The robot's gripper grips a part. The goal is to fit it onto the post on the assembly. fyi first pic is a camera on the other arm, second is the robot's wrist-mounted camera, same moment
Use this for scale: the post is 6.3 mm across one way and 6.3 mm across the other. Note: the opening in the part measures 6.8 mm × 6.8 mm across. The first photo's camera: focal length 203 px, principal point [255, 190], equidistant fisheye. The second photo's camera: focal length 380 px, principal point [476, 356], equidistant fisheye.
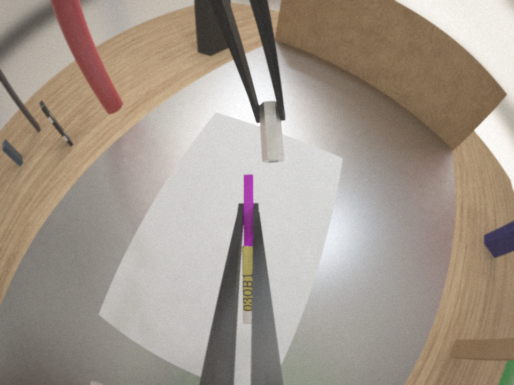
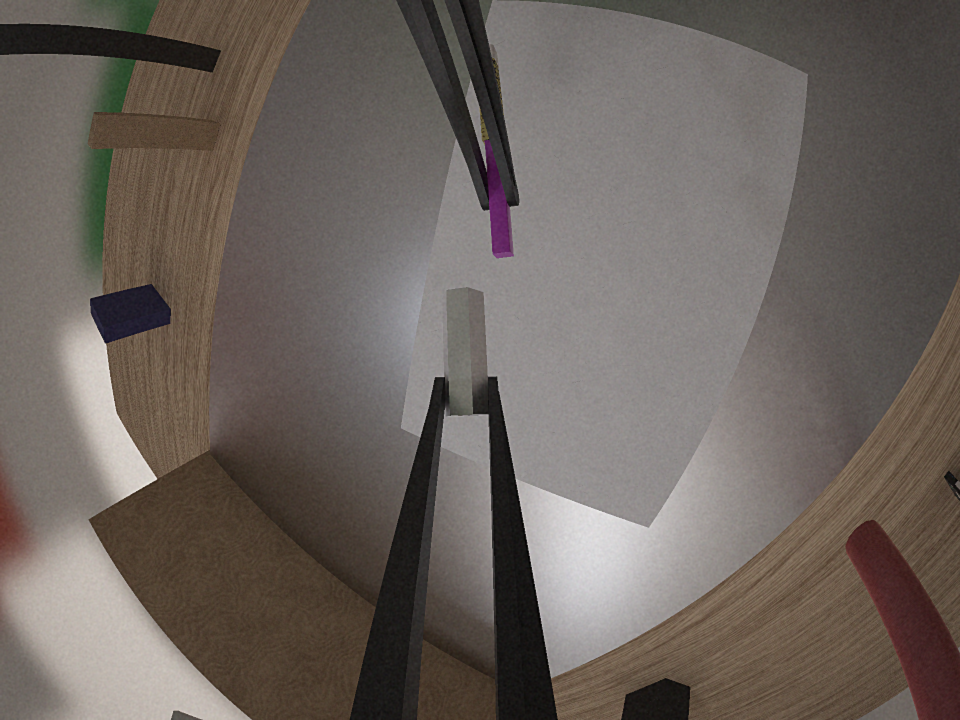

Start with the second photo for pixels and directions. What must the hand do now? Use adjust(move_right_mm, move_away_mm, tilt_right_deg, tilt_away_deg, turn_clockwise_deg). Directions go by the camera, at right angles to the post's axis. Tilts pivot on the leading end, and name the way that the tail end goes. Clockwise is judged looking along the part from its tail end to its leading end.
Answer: adjust(15.3, -9.3, 0, 9, -4)
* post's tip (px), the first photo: [248, 175]
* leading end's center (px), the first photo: [273, 161]
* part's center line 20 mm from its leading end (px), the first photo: [271, 134]
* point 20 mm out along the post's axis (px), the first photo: [248, 147]
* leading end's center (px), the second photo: [462, 294]
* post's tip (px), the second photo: [503, 255]
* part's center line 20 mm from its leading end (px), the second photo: [464, 347]
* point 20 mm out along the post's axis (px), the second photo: [506, 311]
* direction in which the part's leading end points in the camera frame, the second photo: [-0.04, -0.98, 0.18]
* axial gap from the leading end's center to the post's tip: 11.4 mm
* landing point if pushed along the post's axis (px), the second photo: [461, 264]
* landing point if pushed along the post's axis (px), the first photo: [273, 177]
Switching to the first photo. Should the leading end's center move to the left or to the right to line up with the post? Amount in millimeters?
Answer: 17.1 mm left
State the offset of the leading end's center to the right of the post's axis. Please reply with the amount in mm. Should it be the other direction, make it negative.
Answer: 17.1
